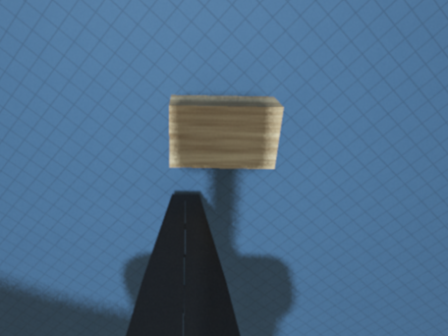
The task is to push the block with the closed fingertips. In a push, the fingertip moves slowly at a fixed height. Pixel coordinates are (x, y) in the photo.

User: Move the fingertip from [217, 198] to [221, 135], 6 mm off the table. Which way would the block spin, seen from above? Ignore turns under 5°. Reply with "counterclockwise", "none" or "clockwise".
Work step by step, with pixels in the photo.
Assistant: In the photo, it goes mostly up.
The center of mass is at [222, 131].
The push's line passes through the center of mass.
Pushing up, through the center of mass, slides it with almost no turn.
Answer: none
